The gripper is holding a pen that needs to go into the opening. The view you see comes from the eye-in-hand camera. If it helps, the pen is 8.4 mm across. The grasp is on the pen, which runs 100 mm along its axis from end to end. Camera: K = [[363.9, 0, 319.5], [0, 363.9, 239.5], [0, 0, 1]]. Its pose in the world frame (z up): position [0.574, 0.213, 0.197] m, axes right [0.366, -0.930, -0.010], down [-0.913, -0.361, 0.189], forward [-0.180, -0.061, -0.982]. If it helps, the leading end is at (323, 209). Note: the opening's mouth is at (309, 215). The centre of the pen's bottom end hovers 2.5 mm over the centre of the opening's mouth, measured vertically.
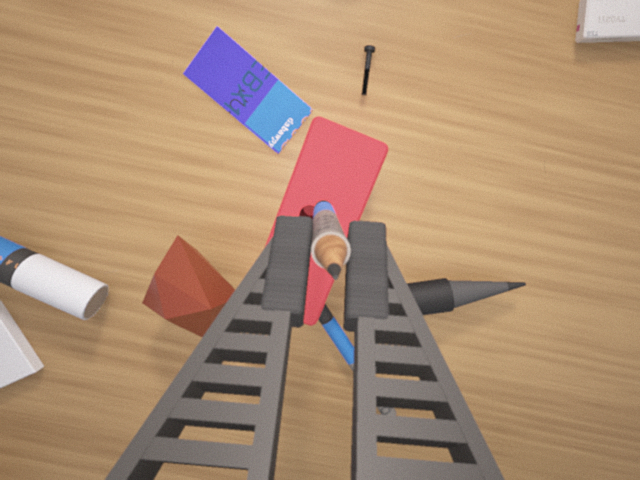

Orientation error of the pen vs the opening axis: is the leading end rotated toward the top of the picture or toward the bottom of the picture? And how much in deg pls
0 degrees

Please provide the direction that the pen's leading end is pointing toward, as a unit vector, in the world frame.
[0.00, 0.02, -1.00]

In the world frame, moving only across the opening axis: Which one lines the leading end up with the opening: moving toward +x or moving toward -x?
-x

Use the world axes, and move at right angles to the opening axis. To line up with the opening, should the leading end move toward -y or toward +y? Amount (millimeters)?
+y, 4.7 mm

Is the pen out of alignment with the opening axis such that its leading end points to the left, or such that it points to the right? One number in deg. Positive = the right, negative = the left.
-1

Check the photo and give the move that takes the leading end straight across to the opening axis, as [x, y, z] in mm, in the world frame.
[-4.9, 4.7, 0.0]

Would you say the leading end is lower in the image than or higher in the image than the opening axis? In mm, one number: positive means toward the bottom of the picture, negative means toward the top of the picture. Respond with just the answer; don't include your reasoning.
-2.8

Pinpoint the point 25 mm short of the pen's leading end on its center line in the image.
(324, 216)

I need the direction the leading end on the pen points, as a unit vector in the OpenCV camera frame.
[-0.01, -0.19, 0.98]

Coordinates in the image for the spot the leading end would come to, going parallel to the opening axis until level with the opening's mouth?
(323, 208)
